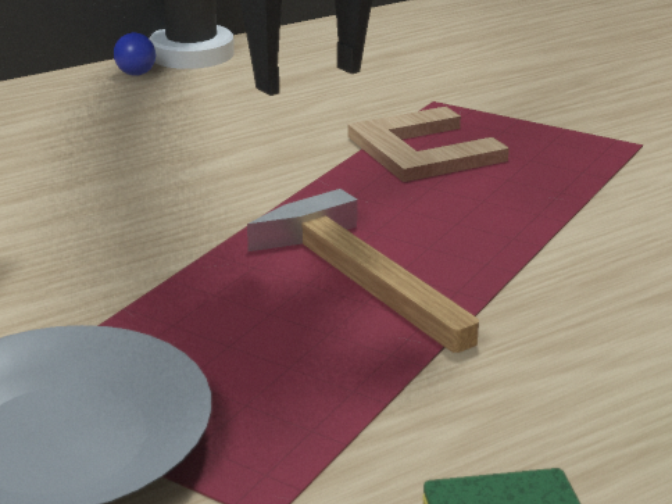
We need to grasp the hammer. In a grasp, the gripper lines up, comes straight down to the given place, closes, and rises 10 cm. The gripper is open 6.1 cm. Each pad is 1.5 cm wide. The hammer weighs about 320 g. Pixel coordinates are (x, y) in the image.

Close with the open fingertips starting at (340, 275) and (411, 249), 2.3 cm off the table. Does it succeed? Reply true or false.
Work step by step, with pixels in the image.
Way in: clear.
Between the pads: nothing. They close 0.6 cm short of it.
Answer: false
